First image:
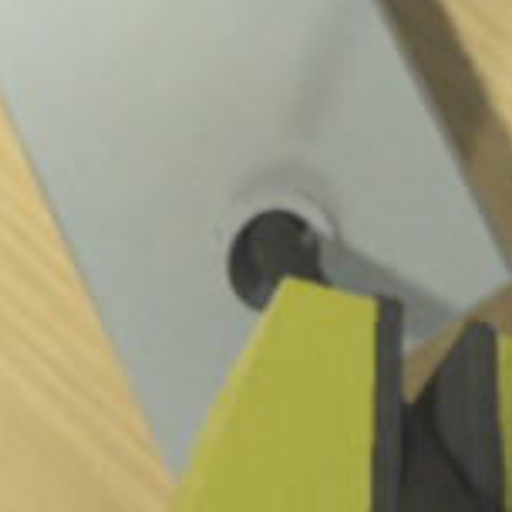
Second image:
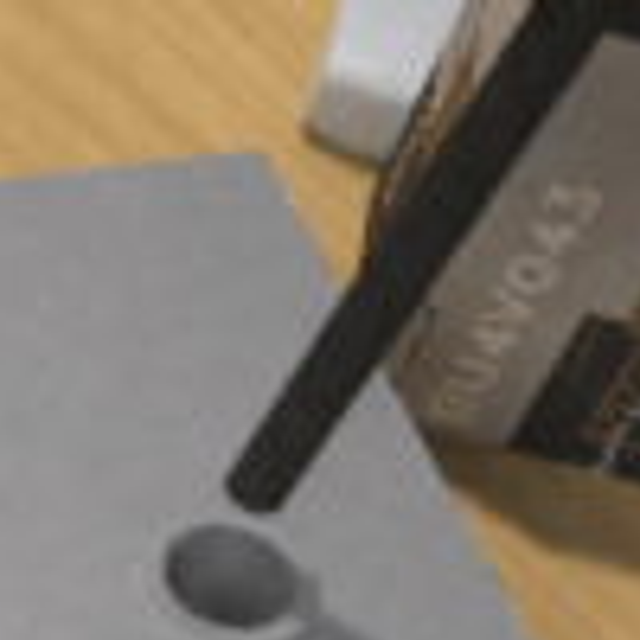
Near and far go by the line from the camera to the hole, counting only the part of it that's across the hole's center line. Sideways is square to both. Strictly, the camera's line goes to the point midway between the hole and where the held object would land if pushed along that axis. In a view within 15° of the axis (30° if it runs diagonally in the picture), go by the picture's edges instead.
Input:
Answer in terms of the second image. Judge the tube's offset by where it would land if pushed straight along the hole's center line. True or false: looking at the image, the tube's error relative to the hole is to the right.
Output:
False
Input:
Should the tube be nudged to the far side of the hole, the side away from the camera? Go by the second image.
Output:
No
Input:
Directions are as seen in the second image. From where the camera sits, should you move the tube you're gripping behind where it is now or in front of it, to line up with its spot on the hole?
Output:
In front
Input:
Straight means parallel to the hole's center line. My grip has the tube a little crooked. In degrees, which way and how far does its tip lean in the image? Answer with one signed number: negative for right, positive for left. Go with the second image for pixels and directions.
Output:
6.3°
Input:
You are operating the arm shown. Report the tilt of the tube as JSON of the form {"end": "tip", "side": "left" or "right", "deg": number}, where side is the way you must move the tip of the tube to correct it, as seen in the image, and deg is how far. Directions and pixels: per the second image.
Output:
{"end": "tip", "side": "right", "deg": 6.3}
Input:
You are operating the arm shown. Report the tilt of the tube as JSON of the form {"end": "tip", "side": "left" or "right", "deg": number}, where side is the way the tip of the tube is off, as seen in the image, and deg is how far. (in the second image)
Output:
{"end": "tip", "side": "left", "deg": 6.3}
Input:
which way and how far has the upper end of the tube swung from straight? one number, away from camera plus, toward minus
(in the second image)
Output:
+4.1°
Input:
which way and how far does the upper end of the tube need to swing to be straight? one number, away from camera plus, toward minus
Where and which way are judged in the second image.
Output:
-4.1°
